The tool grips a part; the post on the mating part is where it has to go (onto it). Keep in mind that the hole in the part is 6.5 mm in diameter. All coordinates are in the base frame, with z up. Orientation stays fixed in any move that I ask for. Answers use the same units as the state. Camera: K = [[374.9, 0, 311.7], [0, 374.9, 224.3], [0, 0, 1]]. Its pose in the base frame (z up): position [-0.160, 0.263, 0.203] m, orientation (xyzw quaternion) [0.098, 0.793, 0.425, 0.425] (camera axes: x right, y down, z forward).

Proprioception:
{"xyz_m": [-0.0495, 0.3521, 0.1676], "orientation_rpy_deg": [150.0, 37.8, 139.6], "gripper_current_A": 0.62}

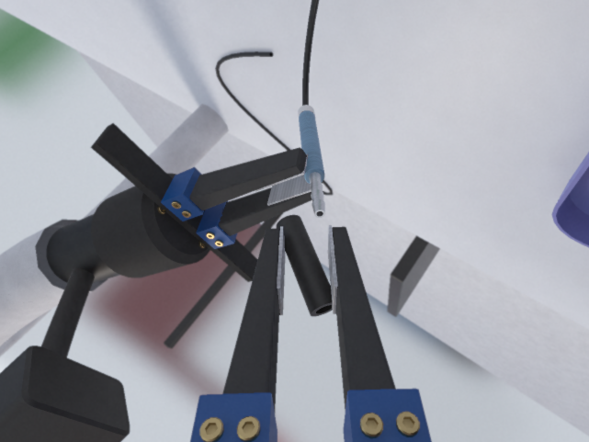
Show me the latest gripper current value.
0.62 A

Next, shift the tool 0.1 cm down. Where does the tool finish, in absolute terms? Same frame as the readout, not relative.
[-0.0495, 0.3521, 0.1666]
